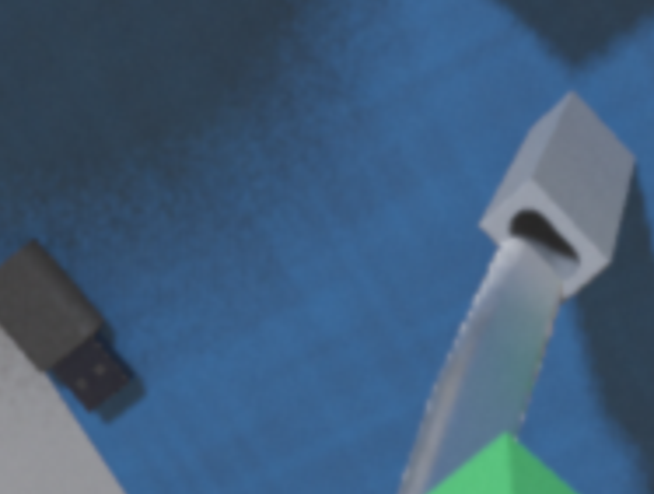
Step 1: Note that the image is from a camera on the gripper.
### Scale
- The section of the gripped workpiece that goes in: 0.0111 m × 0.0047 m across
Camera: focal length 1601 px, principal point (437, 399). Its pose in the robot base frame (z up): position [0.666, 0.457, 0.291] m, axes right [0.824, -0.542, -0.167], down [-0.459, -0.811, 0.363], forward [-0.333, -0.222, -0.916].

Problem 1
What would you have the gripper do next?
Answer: It's lined up and straight, so guide it straight in.
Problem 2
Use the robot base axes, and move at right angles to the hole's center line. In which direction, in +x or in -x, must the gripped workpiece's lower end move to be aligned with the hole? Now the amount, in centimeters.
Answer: 0.06 cm +x
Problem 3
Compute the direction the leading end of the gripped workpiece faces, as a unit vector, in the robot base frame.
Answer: [0.00, 0.00, -1.00]
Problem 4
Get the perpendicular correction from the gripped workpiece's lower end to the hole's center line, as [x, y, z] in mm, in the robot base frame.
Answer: [0.6, 0.0, 0.0]
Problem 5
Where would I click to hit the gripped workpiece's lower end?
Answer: (534, 263)
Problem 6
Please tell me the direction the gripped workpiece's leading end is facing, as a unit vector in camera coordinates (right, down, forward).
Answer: [0.17, -0.36, 0.92]
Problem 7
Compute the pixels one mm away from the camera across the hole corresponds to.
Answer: 6.6
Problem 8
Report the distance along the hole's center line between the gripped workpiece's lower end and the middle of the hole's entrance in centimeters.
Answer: 0.86 cm
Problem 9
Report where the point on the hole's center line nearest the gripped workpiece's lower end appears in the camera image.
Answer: (537, 261)
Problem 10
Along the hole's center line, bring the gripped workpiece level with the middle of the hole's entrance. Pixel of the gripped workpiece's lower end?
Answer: (540, 246)
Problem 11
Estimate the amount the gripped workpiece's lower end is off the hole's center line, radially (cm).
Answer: 0.06
